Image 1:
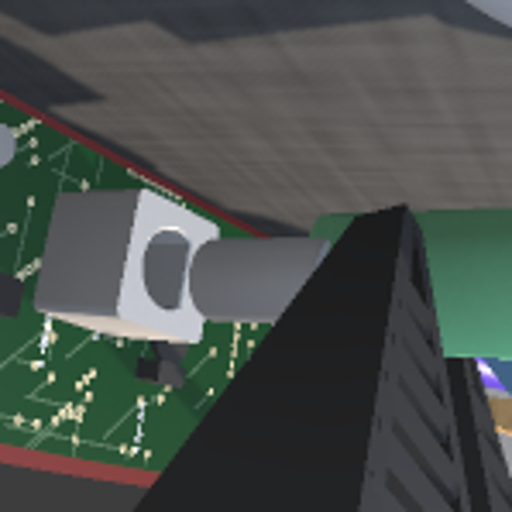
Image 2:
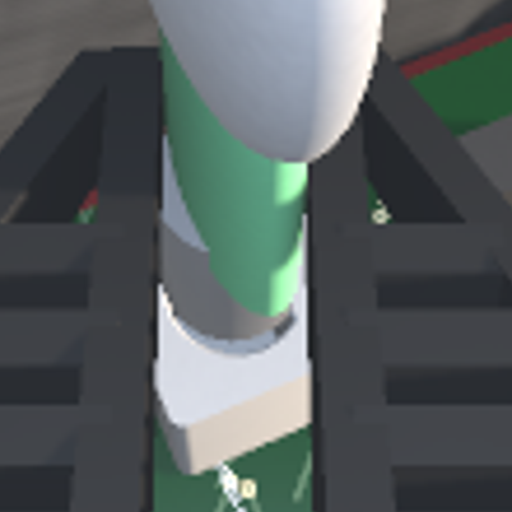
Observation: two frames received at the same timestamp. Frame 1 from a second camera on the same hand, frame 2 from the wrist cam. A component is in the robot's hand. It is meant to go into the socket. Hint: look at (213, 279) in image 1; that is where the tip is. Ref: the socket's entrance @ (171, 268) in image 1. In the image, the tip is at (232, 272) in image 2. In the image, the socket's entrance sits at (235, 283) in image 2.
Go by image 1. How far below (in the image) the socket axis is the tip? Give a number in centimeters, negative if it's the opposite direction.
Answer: 0.1
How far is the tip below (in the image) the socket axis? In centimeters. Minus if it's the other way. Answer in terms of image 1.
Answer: 0.1
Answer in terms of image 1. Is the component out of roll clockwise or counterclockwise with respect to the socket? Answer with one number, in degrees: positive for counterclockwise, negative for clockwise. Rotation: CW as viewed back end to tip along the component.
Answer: -3.6
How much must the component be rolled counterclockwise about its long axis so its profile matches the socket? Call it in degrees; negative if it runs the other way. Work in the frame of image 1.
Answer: 3.6
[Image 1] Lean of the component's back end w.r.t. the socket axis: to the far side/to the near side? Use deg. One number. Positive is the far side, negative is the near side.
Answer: 1.0
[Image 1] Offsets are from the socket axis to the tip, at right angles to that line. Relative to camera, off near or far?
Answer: Near
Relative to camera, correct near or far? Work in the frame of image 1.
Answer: Far
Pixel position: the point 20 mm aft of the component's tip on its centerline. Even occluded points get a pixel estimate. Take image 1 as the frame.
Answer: (361, 281)
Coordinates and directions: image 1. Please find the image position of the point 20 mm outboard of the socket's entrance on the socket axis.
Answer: (305, 270)
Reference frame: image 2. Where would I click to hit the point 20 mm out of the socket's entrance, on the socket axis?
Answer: (231, 183)
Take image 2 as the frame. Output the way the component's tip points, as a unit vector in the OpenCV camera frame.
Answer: [0.00, 0.55, 0.83]
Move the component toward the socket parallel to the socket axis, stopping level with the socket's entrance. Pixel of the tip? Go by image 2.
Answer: (233, 306)
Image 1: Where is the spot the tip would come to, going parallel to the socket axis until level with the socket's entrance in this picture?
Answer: (165, 278)
